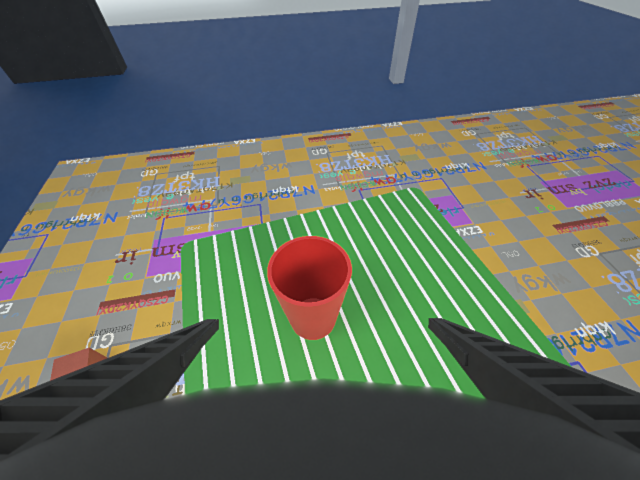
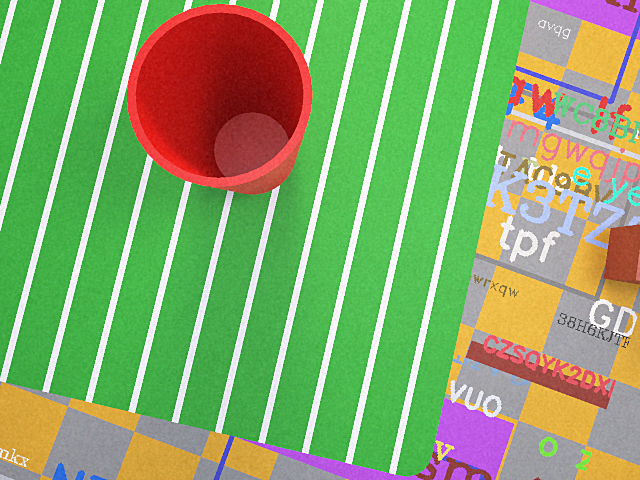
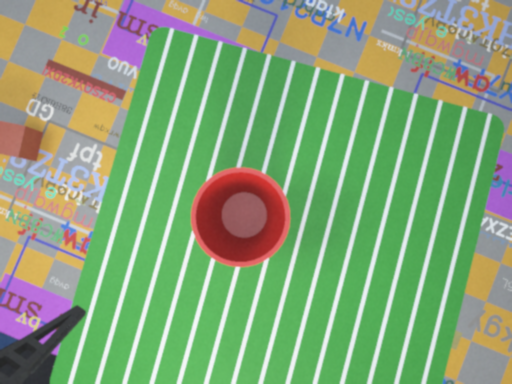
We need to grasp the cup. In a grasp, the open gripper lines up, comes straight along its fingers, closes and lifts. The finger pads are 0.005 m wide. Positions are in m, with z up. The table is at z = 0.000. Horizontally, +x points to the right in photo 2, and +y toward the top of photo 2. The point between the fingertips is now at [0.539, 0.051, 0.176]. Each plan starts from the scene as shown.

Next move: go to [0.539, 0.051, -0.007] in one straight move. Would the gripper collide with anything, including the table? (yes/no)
yes

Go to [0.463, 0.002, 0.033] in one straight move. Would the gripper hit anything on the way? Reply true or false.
true

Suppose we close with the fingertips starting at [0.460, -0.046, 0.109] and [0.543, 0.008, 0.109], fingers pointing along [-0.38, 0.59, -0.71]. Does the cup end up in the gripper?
No

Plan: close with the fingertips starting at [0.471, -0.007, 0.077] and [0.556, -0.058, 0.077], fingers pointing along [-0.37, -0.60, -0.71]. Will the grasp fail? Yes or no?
No

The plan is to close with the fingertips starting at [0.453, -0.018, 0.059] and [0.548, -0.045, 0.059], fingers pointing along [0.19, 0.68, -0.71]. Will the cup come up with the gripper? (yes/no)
yes

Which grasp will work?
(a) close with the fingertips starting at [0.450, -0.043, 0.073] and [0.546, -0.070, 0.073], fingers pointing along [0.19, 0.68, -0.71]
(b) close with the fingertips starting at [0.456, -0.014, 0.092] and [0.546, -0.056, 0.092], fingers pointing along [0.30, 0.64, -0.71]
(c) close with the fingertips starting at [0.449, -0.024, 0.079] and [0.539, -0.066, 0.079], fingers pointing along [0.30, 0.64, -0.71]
(b)

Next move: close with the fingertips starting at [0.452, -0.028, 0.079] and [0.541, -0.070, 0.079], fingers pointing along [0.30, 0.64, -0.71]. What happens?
It slips out as the fingers close.

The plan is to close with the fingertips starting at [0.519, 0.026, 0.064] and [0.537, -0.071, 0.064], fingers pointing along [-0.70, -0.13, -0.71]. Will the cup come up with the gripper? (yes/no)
no
